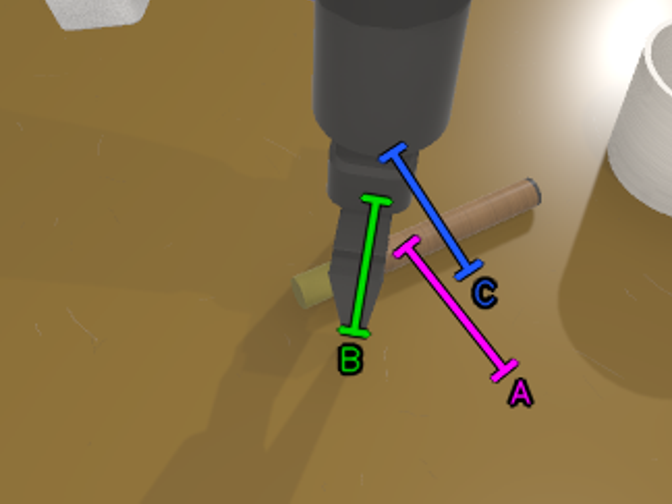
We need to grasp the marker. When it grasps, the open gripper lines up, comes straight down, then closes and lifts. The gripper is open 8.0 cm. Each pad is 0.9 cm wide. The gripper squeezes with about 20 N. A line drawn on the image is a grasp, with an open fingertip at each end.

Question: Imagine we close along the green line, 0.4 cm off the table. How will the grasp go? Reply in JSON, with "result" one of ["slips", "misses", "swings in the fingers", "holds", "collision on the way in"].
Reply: {"result": "holds"}
